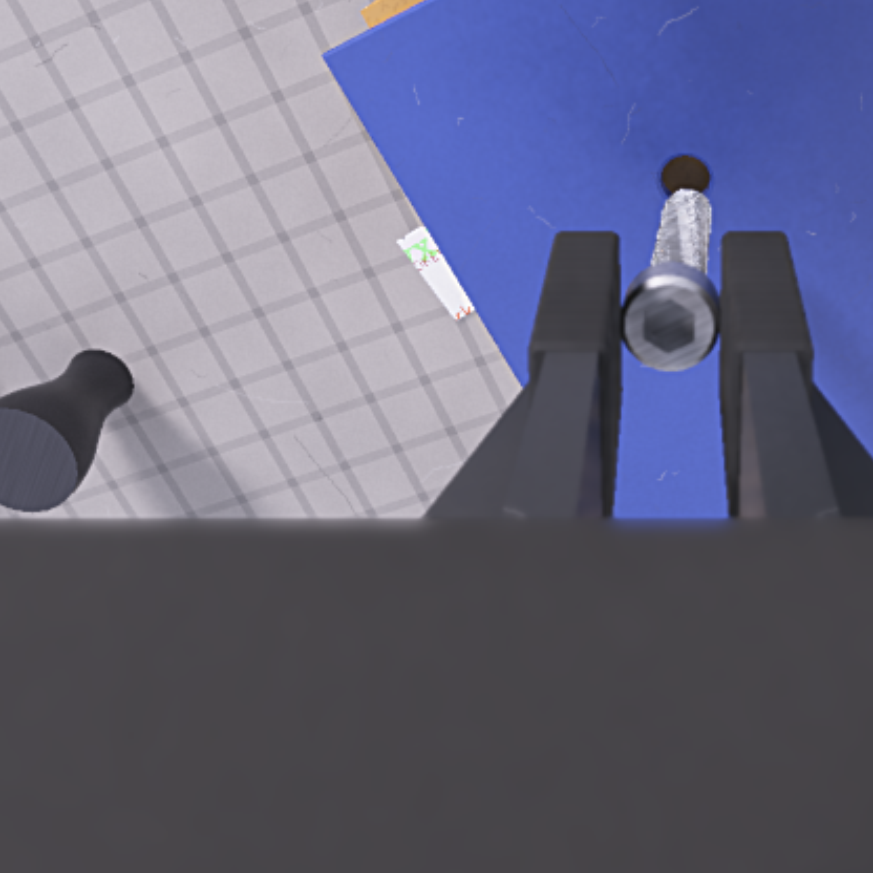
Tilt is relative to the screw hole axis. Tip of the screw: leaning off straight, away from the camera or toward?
Away
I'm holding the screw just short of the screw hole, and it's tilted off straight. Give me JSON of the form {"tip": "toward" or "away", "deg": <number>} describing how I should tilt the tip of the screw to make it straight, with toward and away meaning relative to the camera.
{"tip": "toward", "deg": 5}
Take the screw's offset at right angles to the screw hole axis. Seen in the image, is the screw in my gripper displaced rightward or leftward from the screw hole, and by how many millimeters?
Rightward, 1 mm
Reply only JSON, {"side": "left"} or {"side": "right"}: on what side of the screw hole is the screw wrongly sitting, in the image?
{"side": "right"}
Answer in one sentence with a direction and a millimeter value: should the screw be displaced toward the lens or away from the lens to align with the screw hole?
It should be displaced 1 mm toward the lens.
